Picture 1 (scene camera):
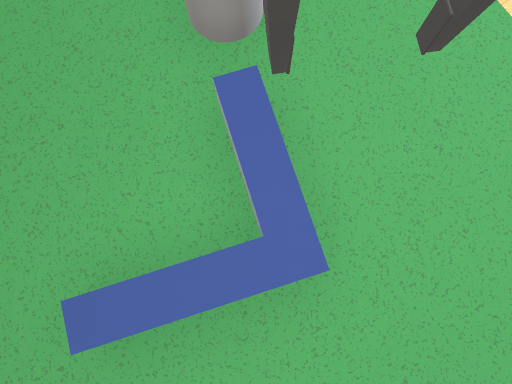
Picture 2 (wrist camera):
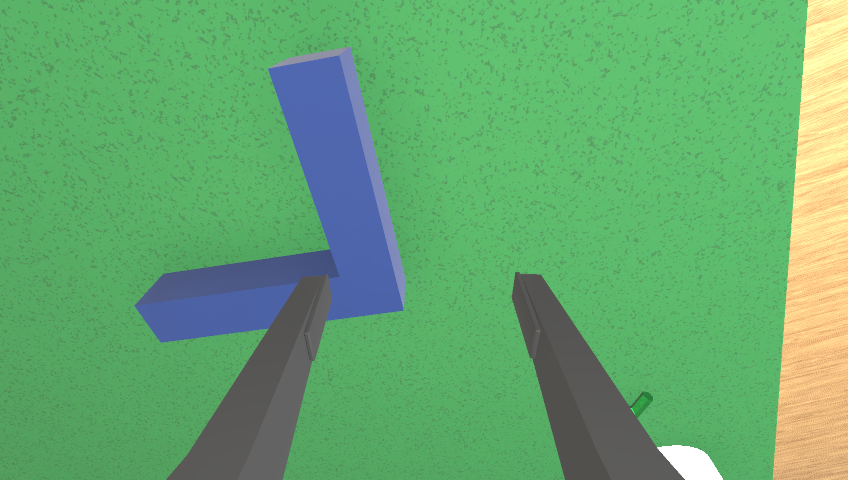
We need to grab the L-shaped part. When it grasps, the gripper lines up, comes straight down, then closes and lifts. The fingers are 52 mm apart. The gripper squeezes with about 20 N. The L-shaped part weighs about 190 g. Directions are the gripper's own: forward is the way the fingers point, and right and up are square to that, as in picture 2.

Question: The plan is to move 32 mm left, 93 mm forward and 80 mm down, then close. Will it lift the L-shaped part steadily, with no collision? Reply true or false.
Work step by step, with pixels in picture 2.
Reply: Open fingertips: (323, 294) and (411, 293)
Their height above the table: 16 mm
Way in: a finger hits the L-shaped part at (317, 315).
Answer: false

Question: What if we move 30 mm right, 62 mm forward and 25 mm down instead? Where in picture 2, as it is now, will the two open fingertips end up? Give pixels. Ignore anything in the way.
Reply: (429, 242) and (545, 241)

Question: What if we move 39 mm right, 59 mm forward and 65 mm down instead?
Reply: (448, 314) and (553, 313)

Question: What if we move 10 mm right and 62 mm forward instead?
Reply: (383, 192) and (508, 191)

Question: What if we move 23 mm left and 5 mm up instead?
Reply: (243, 273) and (431, 271)

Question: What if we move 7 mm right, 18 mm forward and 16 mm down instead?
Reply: (366, 289) and (517, 288)

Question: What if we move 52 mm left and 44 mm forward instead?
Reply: (212, 215) and (351, 214)

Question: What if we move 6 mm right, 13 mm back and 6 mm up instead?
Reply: (342, 298) and (551, 296)

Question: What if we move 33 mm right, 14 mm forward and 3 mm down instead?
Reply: (442, 265) and (605, 264)
